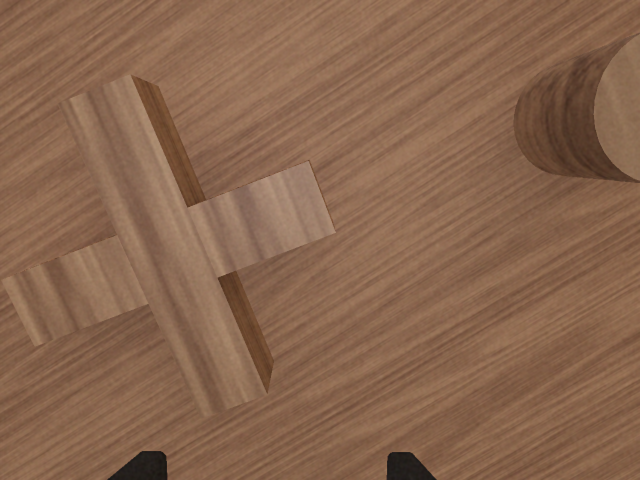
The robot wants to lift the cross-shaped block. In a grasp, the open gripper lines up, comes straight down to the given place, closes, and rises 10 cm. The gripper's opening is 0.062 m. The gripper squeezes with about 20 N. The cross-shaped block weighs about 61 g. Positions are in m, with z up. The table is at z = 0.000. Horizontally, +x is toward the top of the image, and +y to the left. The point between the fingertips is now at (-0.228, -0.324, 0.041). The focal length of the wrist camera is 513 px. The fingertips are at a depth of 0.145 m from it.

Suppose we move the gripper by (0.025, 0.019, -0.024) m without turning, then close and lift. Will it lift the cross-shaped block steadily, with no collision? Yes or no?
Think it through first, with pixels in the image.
Open fingertips: (125, 358) and (319, 359)
Their height above the table: 0.018 m
Way in: clear.
The fingers overlap it by 0.008 m from their tips.
Width at the pads: 0.029 m
Once gripped, the pads press on it head-on.
Weight: about 61 g
Center of mass: (179, 248), 0.038 m horizontally from the middle of where it's gripped
The pads can hold that.
Answer: Yes
